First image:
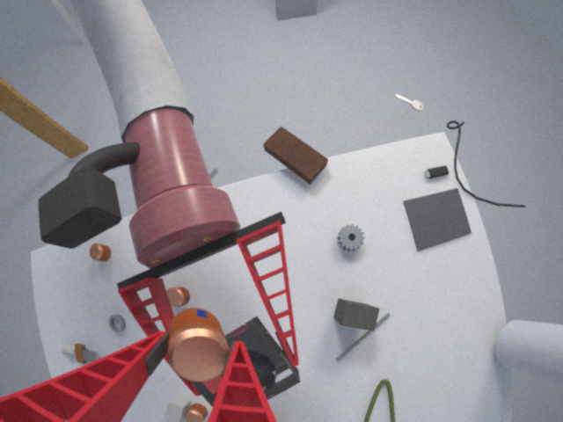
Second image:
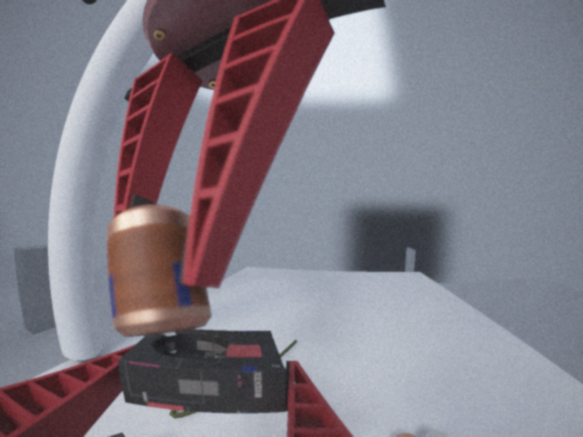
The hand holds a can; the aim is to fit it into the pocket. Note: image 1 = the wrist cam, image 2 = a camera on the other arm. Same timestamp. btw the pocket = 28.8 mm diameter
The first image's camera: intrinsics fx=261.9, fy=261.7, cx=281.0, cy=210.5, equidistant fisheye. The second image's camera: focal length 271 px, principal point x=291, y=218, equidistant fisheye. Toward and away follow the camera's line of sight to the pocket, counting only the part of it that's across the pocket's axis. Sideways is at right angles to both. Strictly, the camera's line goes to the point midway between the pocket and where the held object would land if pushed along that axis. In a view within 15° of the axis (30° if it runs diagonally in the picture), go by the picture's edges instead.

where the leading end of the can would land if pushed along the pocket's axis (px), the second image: x=170, y=391
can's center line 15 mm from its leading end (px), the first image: x=197, y=343
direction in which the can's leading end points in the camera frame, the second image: [0.25, 0.90, -0.35]
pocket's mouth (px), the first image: x=249, y=374
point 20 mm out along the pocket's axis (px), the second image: x=188, y=291
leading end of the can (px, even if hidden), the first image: x=195, y=329
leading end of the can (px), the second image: x=165, y=332
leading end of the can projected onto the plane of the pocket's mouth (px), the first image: x=205, y=321
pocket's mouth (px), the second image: x=190, y=343

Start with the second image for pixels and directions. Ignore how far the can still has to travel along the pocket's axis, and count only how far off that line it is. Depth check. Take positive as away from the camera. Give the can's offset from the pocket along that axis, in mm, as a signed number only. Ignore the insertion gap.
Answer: -37.0

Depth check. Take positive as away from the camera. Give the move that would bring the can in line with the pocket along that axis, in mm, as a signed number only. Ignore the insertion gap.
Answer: +37.0
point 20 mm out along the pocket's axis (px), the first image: x=244, y=393

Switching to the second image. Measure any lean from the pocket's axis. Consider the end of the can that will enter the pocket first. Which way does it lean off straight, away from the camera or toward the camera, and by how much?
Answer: Toward the camera, 19°

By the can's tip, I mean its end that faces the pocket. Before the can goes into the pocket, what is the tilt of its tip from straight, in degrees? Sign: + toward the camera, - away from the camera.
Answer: +19°

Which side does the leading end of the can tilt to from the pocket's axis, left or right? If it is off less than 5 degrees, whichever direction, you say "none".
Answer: right

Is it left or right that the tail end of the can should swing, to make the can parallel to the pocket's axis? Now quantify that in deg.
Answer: 9 degrees right
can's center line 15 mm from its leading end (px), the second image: x=155, y=271
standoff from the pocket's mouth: 16.2 mm

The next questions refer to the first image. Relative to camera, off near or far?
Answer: Near

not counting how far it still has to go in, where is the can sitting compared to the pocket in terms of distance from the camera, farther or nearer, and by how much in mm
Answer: nearer, 16.7 mm

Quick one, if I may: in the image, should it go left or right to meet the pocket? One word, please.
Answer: right

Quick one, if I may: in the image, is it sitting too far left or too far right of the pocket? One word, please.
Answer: left
